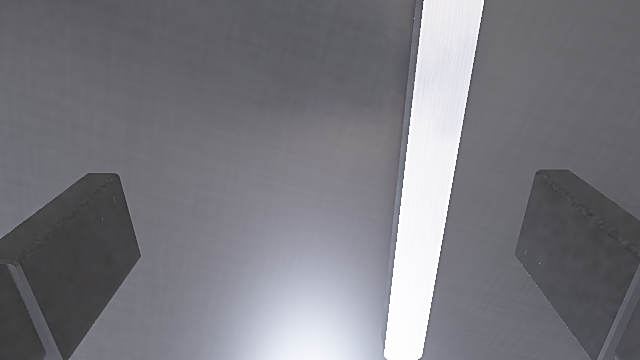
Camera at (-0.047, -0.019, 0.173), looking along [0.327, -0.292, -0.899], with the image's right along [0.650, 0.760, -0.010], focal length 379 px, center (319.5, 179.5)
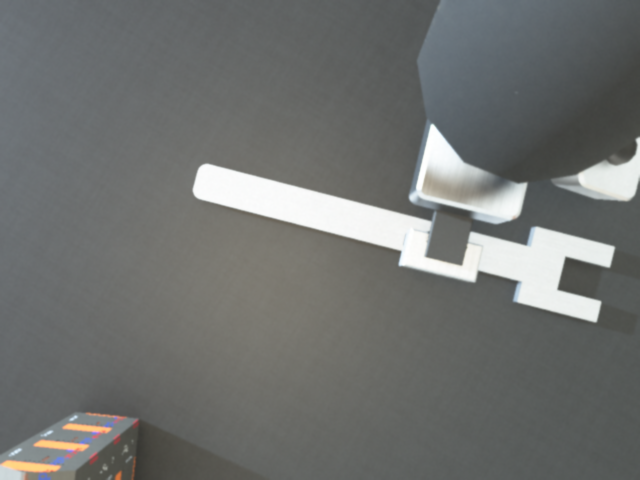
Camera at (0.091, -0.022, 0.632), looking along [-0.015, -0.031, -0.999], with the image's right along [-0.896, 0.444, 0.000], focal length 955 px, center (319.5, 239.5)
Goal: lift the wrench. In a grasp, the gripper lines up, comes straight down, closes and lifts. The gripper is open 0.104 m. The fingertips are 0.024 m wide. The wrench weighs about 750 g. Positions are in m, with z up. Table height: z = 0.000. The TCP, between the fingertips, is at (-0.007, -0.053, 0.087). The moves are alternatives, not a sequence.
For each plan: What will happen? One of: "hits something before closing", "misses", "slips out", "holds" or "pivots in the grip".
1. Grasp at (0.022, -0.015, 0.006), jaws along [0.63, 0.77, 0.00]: holds
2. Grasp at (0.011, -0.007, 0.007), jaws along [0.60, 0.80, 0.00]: holds
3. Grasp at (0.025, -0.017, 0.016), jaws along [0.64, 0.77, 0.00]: misses
